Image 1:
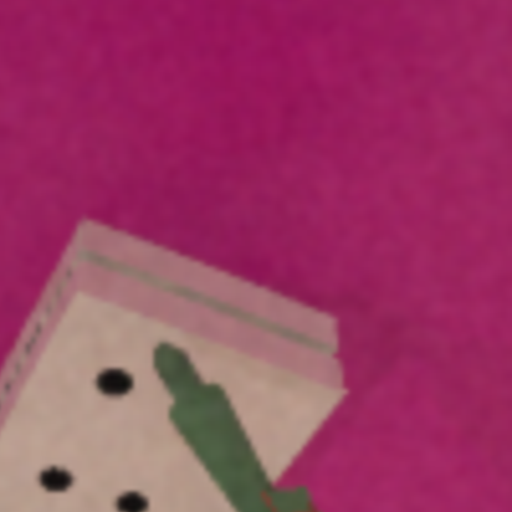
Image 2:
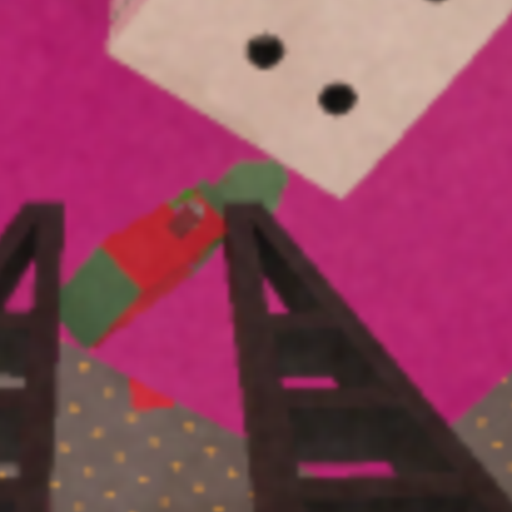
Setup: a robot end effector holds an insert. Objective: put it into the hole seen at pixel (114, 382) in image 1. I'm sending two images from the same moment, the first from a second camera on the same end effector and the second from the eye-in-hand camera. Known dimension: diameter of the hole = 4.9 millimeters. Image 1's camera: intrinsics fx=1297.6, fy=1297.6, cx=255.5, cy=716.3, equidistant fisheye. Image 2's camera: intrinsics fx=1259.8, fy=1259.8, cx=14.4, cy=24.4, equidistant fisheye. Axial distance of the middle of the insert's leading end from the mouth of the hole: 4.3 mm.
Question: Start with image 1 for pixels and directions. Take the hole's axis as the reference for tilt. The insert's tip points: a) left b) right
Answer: a
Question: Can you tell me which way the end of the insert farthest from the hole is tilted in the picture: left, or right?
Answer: Right
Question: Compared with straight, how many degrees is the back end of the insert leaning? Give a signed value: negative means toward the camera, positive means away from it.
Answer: +13°
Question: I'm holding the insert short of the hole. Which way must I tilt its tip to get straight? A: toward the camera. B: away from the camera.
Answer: B
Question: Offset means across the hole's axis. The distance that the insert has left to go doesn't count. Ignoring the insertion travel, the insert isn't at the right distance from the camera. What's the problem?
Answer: It's too close to the camera.
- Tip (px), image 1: (161, 346)
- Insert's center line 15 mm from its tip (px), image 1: (215, 435)
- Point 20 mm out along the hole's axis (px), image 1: (110, 488)
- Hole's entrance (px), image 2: (337, 99)
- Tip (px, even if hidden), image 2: (277, 172)
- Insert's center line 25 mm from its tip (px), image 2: (206, 222)
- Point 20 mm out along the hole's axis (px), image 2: (354, 182)
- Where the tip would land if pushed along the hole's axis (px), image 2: (276, 154)
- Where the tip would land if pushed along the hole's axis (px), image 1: (161, 325)
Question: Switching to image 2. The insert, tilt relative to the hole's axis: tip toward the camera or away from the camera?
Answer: Away
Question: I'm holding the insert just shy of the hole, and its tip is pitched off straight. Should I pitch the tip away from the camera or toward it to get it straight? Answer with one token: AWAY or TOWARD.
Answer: TOWARD
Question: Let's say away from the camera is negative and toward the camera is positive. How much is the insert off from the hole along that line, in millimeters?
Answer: -7.1 mm
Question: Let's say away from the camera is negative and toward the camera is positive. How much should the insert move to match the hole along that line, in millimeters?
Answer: +7.1 mm
